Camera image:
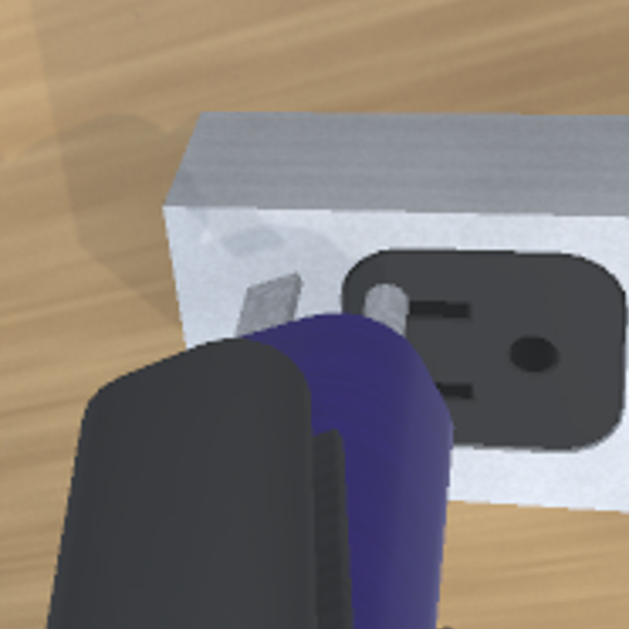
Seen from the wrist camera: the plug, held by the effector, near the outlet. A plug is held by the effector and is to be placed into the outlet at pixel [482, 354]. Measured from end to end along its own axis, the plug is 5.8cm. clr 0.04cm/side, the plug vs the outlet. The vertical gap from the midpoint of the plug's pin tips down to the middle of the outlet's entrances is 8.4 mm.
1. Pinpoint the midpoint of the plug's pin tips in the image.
[339, 313]
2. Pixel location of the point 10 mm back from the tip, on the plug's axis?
[329, 368]
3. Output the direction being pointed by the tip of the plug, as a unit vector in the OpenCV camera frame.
[0.18, -0.56, 0.81]
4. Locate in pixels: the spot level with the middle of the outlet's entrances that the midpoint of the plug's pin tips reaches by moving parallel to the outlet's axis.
[350, 268]
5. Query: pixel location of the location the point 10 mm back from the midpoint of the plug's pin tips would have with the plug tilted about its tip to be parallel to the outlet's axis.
[326, 370]
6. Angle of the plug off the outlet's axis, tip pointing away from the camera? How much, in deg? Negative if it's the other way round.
2
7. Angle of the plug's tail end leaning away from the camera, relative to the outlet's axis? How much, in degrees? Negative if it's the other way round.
-2
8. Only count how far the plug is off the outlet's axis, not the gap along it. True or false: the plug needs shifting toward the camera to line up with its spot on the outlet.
False
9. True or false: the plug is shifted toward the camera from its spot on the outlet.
True
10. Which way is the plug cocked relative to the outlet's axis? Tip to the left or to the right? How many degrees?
2° left
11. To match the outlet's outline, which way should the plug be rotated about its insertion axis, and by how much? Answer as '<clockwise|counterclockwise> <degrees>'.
clockwise 21
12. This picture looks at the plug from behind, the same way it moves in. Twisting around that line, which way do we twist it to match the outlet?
Clockwise.
